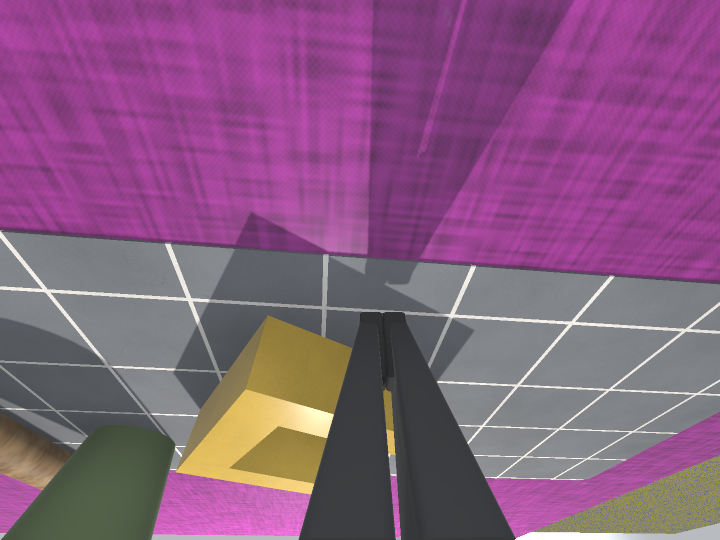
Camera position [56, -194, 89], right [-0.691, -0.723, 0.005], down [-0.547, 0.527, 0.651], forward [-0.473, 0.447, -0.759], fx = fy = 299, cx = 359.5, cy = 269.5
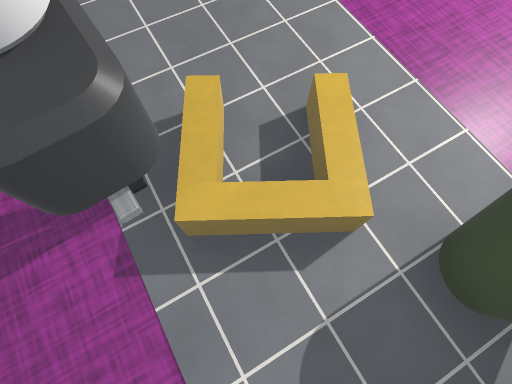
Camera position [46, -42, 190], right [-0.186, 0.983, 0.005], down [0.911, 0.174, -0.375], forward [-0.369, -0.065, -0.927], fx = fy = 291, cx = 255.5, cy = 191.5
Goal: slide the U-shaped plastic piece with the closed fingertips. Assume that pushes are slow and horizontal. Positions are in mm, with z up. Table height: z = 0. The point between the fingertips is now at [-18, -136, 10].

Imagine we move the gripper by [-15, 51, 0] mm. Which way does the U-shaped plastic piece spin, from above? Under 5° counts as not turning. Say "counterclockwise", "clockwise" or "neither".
neither

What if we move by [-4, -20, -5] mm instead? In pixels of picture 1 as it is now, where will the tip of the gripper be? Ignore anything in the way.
[426, 292]

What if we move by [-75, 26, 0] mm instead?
[433, 403]

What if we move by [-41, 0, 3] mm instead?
[440, 366]
